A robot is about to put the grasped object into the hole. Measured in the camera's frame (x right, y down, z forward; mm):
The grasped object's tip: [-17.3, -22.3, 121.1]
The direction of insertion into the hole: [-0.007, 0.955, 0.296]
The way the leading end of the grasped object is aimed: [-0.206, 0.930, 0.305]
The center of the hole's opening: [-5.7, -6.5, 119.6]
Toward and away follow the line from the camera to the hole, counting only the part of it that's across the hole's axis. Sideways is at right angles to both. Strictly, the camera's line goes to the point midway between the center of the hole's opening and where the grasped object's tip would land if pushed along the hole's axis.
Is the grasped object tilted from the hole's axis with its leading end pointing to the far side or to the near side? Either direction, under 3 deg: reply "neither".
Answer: neither

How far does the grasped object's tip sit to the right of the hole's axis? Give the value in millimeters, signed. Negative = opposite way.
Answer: -11.1

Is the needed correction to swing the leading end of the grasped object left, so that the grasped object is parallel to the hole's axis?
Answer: no

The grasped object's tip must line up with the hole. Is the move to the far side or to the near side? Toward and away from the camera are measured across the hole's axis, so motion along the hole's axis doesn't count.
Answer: near side
